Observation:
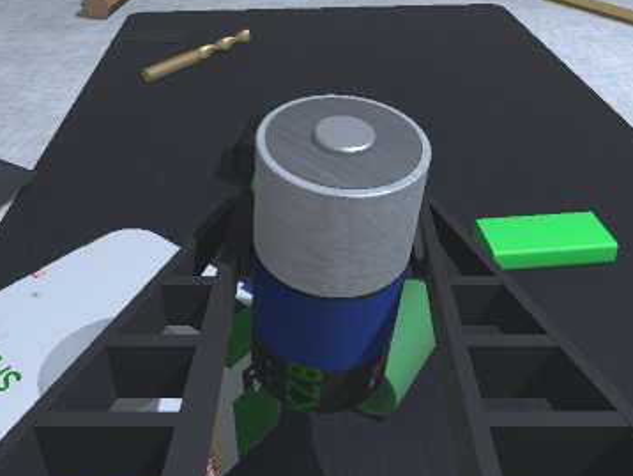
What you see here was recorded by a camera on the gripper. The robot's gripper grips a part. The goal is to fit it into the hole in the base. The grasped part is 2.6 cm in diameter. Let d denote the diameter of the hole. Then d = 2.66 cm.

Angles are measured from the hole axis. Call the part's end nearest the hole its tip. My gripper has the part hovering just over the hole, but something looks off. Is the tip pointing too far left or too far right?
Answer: Too far left.
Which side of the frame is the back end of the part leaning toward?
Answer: Right
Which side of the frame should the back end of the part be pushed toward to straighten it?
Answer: Left
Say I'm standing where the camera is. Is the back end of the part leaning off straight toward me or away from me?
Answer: Toward
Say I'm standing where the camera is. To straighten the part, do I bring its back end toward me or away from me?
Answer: Away
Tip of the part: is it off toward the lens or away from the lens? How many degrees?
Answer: Away from the lens, 8°
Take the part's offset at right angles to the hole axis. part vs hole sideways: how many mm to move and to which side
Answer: 38.8 mm, left
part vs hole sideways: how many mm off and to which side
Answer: 38.8 mm, right
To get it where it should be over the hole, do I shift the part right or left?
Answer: left
